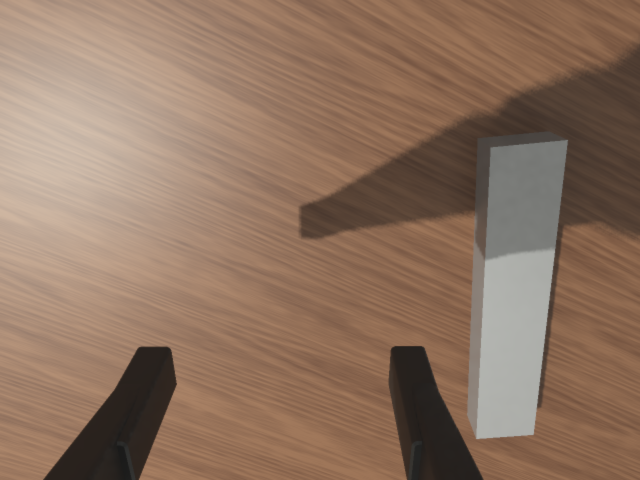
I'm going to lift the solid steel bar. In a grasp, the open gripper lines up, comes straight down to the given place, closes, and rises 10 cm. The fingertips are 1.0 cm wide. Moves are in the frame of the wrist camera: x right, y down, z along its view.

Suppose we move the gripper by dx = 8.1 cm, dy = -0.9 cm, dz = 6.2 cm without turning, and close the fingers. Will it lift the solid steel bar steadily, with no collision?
Yes.
